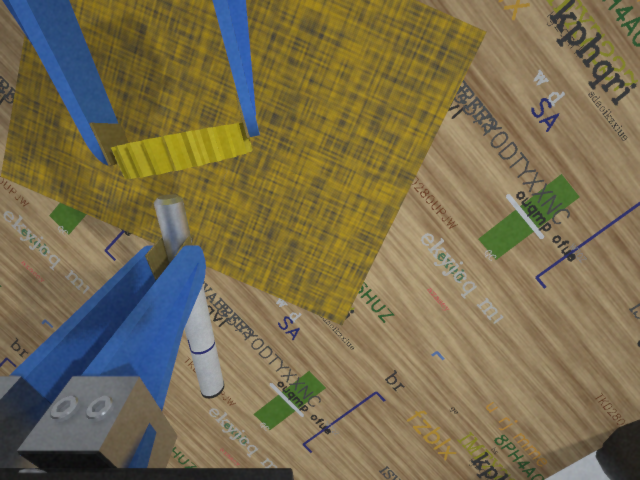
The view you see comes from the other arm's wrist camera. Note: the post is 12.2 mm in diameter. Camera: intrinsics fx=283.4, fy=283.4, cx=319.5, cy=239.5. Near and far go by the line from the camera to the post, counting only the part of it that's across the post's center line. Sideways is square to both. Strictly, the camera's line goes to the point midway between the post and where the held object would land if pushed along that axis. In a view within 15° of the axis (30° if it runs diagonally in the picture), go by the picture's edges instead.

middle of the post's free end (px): [167, 196]
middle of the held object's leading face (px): [192, 162]
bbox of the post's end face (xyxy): [157, 194, 177, 199]
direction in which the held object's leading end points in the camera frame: [0.18, 0.90, 0.39]
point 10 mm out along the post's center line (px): [162, 174]
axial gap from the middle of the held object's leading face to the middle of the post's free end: 15 mm
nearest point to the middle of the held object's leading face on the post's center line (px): [159, 163]
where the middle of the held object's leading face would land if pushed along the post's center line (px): [198, 195]
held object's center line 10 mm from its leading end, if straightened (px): [188, 138]
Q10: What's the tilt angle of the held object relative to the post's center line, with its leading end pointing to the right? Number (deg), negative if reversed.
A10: 8
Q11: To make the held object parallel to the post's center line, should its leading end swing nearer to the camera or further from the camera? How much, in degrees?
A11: further, 6°
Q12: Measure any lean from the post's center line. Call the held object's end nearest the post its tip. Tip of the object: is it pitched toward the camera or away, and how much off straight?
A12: Toward, 6°
